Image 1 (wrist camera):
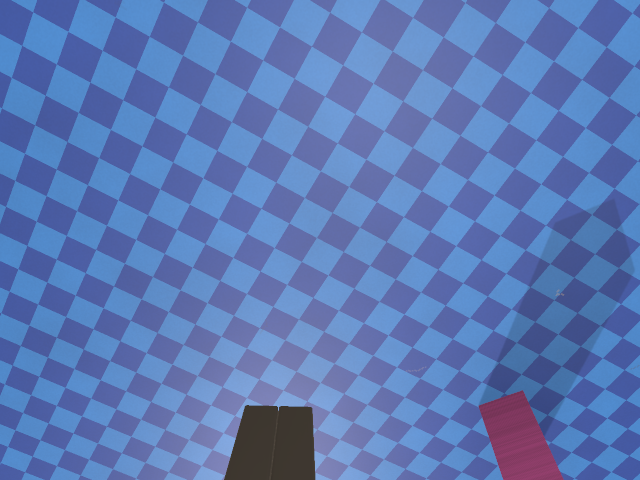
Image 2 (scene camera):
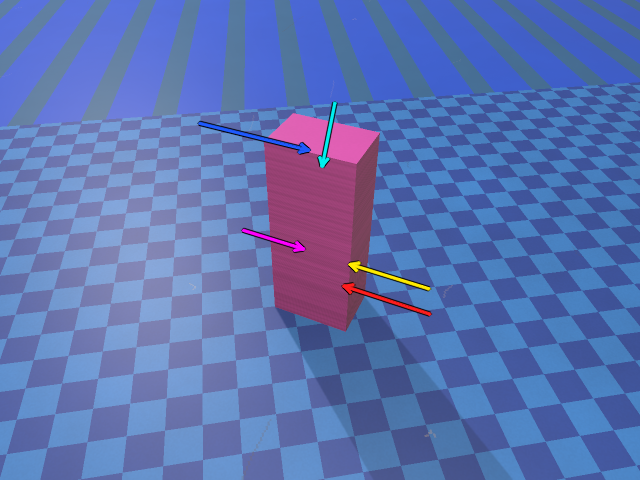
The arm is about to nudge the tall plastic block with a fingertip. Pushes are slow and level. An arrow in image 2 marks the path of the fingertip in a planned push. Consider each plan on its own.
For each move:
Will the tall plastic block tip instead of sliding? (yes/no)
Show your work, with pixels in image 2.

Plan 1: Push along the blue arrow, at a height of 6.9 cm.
Center of mass: (321, 229)
Path: (199, 123) to (308, 150)
The push is 6.9 cm up, and the edge of the base is 1.5 cm past the center of mass.
Tipping takes table friction over about 0.2, and most tables have more.
Answer: yes

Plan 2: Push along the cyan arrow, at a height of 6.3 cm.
Center of mass: (321, 229)
Path: (334, 102) to (322, 165)
The push is 6.3 cm up, and the edge of the base is 1.1 cm past the center of mass.
Tipping takes table friction over about 0.2, and most tables have more.
Answer: yes
